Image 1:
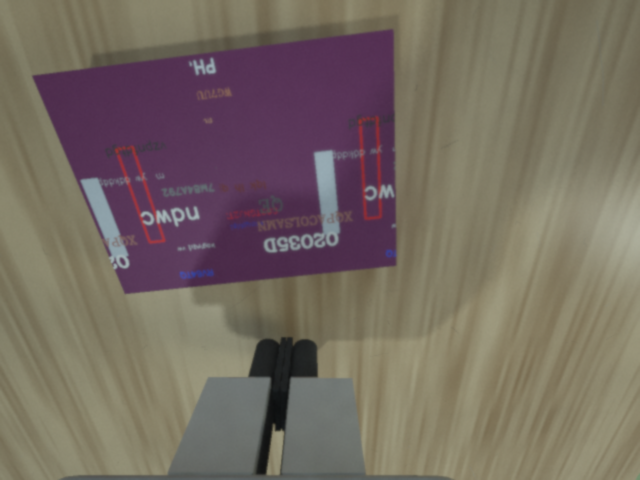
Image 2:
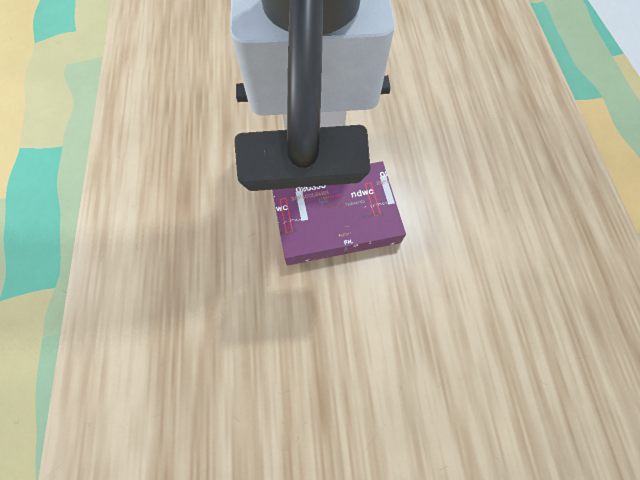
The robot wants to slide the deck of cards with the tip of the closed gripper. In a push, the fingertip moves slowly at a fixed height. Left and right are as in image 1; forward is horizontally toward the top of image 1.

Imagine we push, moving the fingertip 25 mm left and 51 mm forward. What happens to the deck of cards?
It slides, and turns clockwise by about 15° (seen from above).

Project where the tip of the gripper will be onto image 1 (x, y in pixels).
(207, 240)

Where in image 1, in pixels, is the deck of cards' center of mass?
(244, 177)
